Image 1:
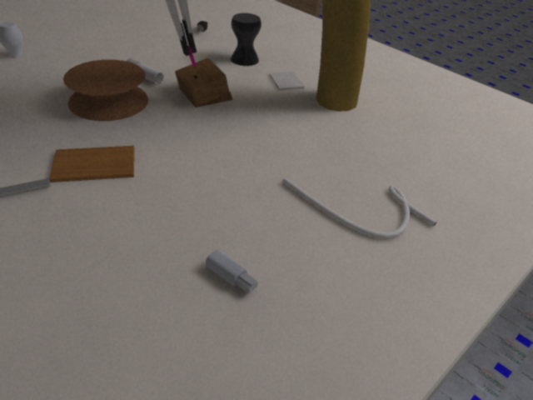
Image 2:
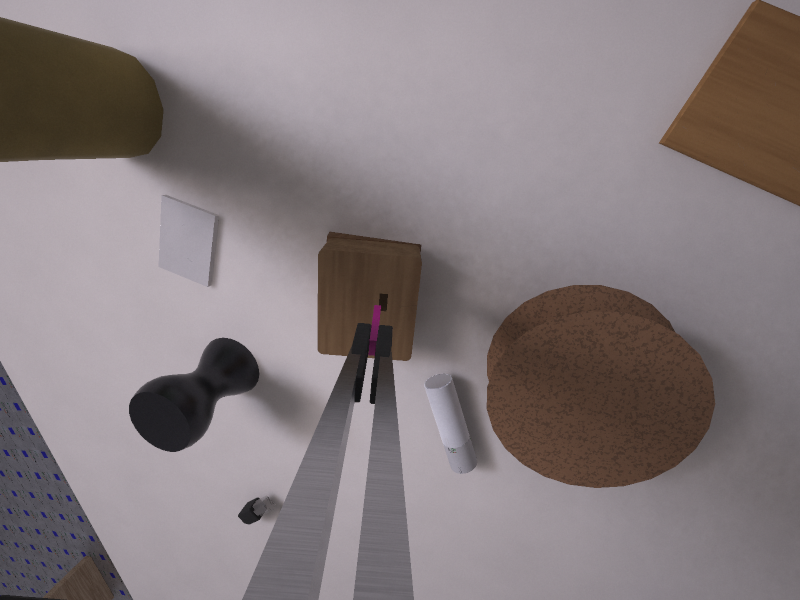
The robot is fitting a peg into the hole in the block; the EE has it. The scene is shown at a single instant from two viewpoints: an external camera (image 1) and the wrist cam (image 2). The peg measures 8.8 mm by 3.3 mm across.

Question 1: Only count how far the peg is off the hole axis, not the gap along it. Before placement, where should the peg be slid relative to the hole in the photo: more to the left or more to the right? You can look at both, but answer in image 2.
It should be slid more to the right.
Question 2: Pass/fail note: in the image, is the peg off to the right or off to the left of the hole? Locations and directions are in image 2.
Off to the left
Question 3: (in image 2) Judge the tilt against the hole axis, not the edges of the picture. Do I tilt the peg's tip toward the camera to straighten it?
No.
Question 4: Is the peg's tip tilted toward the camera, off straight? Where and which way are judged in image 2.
Yes.
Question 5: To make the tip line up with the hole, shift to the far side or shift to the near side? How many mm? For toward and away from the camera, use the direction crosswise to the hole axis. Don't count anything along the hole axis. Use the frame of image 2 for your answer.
2 mm to the far side
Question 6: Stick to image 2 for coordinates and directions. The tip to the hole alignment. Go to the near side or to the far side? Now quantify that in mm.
2 mm to the far side
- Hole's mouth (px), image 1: (195, 76)
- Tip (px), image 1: (194, 65)
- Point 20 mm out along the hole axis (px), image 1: (192, 64)
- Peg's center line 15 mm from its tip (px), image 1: (190, 54)
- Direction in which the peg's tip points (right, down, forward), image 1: [0.24, 0.80, 0.55]
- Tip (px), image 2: (377, 312)
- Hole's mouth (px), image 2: (383, 302)
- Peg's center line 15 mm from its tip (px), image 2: (374, 331)
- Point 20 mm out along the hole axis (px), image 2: (381, 317)
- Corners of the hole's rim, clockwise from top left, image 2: (379, 293), (388, 294), (386, 311), (378, 310)
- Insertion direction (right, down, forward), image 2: [0.02, -0.38, 0.93]
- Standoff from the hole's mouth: 18 mm
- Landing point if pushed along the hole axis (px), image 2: (379, 299)
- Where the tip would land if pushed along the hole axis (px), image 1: (197, 76)
